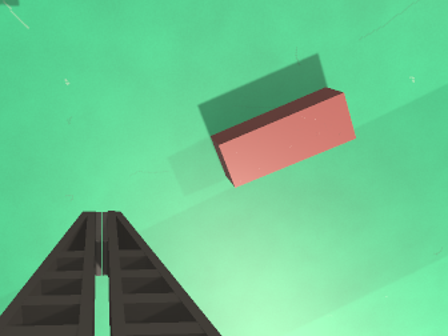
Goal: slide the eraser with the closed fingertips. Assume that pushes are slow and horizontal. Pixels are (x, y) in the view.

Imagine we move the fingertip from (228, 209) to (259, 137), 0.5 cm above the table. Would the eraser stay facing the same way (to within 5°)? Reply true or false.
false
